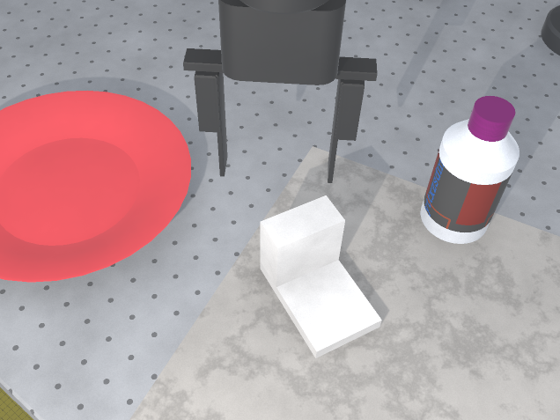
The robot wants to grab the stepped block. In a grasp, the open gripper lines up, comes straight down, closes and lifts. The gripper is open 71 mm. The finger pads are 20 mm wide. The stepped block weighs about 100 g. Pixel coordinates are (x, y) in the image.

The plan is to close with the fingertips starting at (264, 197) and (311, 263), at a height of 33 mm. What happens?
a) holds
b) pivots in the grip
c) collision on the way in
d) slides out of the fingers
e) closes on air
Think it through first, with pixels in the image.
Way in: clear.
The fingers overlap it by 26 mm from their tips.
Width at the pads: 26 mm
Once gripped, the pads press on it head-on.
Weight: about 100 g
Center of mass: (308, 262), 12 mm horizontally from the middle of where it's gripped
The pads can hold that.
Answer: a
